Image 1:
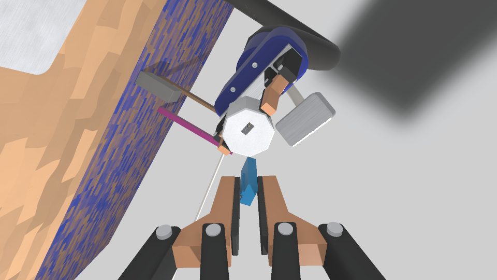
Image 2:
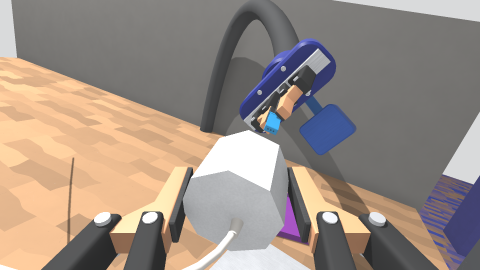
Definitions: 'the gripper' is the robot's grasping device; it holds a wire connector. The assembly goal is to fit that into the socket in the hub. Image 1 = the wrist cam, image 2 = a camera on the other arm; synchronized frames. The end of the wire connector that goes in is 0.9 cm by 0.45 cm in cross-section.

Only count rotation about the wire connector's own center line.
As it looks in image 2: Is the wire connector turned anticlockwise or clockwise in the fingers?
Anticlockwise

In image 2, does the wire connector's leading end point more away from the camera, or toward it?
Toward

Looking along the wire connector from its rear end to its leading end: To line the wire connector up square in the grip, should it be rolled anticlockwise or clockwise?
Anticlockwise
